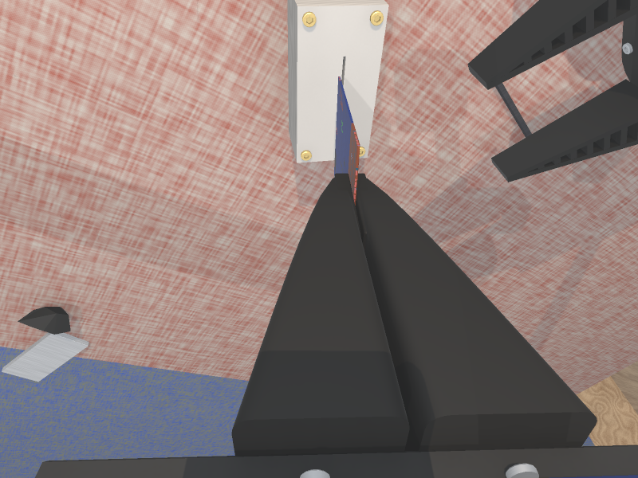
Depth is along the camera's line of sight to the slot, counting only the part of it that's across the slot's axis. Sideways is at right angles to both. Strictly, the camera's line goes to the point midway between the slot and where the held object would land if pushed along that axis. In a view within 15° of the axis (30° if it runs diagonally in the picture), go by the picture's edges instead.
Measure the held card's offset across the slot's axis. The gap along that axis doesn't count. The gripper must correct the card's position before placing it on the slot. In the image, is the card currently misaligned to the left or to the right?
To the left
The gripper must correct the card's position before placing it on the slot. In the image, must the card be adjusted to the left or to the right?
To the right
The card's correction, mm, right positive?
6.9 mm
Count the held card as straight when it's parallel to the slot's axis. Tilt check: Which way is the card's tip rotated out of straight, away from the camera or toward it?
The tip is rotated 13° away from the camera.
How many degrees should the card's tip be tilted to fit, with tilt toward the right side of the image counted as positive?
-4°
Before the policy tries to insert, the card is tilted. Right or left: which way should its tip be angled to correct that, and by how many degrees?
Left, 4 degrees
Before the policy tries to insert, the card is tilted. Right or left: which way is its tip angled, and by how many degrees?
Right, 4 degrees
